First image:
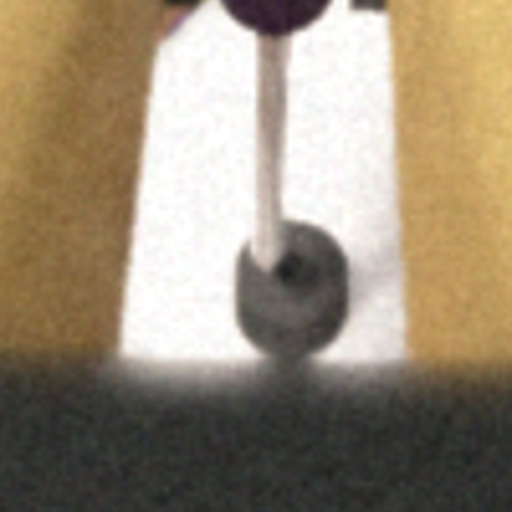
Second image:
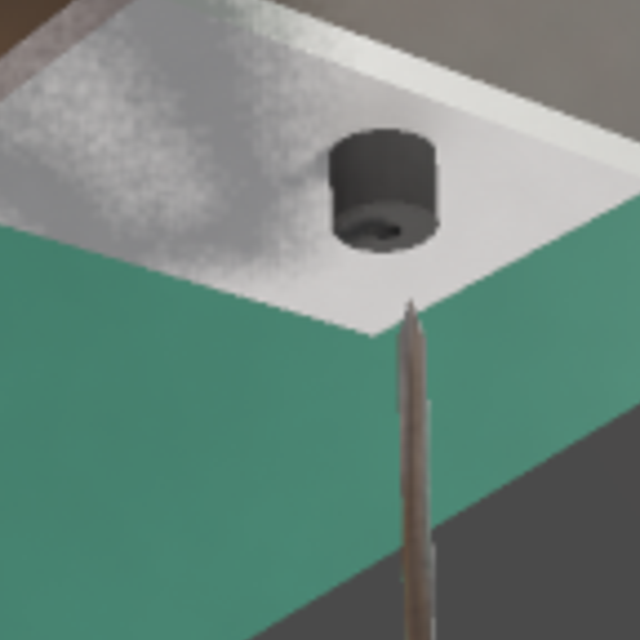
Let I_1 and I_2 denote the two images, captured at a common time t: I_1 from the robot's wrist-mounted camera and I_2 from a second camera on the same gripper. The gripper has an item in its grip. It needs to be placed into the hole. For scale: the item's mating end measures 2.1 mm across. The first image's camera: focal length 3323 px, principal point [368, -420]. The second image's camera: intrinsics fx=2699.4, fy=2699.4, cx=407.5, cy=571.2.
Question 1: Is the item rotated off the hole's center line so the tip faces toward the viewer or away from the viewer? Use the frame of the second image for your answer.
Away

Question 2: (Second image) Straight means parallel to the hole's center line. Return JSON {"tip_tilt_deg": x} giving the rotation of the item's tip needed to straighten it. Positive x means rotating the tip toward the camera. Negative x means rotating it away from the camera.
{"tip_tilt_deg": 2}

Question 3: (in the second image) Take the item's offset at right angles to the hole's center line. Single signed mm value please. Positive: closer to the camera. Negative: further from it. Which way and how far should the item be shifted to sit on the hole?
-3.9
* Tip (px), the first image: [266, 270]
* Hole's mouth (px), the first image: [291, 268]
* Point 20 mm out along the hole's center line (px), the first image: [295, 130]
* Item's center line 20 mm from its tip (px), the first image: [270, 137]
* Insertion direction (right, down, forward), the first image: [-0.03, 0.62, 0.79]
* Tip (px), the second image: [410, 301]
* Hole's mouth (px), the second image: [385, 231]
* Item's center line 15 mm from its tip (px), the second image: [415, 489]
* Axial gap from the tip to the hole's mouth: 7.6 mm
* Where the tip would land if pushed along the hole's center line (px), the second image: [406, 207]
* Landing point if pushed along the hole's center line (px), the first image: [265, 319]

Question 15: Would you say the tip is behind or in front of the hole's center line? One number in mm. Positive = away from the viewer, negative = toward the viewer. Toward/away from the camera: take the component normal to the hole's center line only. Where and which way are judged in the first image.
-3.9

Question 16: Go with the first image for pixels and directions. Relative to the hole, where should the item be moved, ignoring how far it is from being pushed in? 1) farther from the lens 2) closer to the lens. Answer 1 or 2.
1
